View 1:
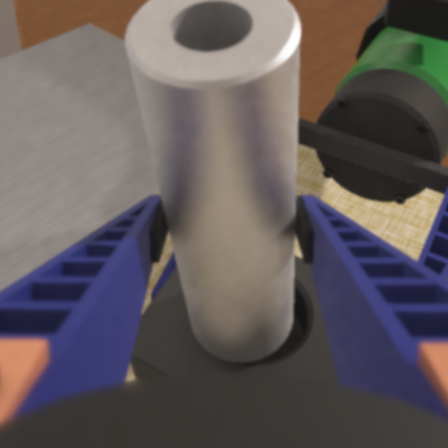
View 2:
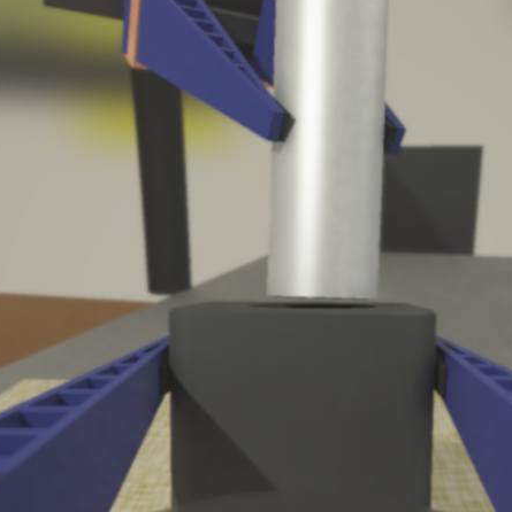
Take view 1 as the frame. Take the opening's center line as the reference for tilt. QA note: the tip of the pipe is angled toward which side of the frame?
Right
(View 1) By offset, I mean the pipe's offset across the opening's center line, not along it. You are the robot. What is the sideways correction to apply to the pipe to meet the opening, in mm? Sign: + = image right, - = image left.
+4.1 mm
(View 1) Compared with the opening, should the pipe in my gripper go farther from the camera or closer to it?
It should go farther from the camera.
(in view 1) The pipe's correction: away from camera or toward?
Away from the camera.
